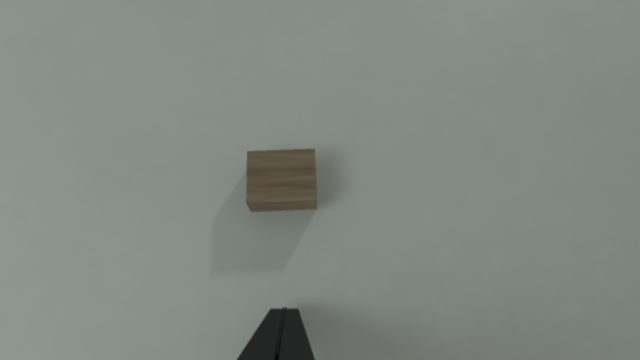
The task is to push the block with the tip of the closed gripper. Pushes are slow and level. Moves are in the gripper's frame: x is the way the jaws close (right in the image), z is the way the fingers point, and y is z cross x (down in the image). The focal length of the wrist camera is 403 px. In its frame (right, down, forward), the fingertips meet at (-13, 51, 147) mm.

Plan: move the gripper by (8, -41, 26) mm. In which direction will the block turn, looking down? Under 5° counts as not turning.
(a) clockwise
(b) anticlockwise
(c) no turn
b
